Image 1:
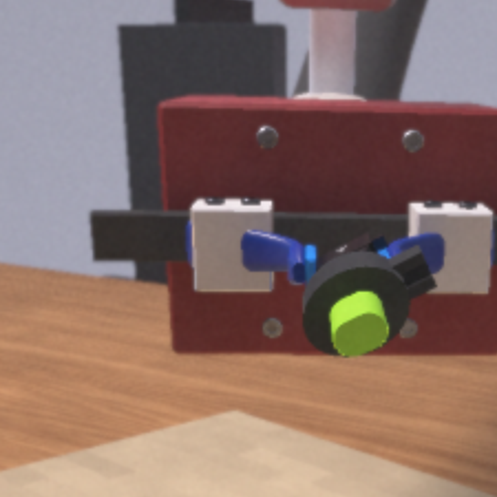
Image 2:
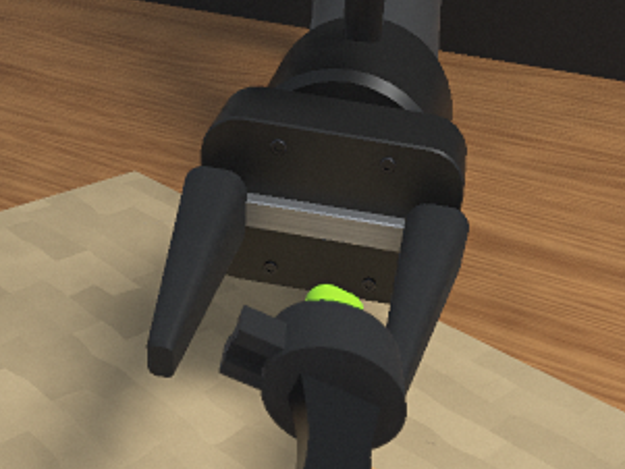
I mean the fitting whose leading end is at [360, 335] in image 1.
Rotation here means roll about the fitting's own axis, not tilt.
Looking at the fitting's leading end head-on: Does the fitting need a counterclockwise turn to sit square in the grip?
No
